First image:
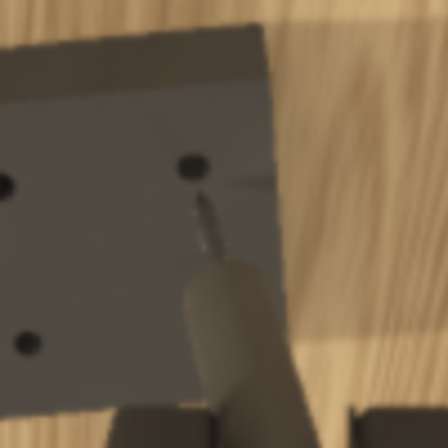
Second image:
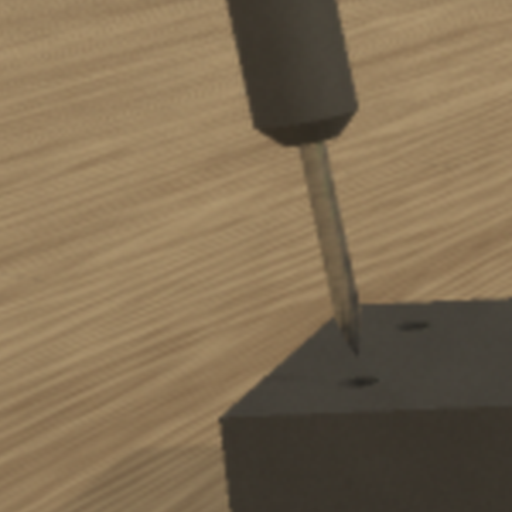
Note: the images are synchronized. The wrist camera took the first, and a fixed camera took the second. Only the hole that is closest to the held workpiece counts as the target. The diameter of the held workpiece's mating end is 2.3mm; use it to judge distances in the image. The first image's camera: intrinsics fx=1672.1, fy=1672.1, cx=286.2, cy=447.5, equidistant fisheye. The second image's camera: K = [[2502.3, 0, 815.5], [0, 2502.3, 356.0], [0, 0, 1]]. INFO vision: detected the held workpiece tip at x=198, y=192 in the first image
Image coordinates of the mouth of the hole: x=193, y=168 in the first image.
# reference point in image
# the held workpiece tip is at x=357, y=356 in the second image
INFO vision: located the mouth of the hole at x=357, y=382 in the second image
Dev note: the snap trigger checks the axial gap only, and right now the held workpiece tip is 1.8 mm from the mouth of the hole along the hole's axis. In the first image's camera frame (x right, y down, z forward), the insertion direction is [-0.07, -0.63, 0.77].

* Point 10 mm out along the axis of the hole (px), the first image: x=196, y=215
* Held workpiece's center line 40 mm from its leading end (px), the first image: x=260, y=417
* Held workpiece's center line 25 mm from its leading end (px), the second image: x=295, y=68
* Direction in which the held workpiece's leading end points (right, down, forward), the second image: [0.16, 0.96, 0.22]
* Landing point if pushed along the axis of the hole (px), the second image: x=359, y=376
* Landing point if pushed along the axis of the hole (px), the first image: x=198, y=183

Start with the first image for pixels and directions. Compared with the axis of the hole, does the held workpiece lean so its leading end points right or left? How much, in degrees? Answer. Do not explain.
Left, 6.1°

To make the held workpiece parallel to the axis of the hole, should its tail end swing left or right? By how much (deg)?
Left, 6.1°

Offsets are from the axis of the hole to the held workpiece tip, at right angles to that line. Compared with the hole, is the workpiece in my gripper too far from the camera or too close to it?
It's too far from the camera.

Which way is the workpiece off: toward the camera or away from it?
Away from the camera, 2.0 mm.

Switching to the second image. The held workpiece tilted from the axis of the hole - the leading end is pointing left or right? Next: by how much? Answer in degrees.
Right, 5.8°

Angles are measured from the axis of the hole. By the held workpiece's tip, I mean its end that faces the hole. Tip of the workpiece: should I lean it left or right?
Left.
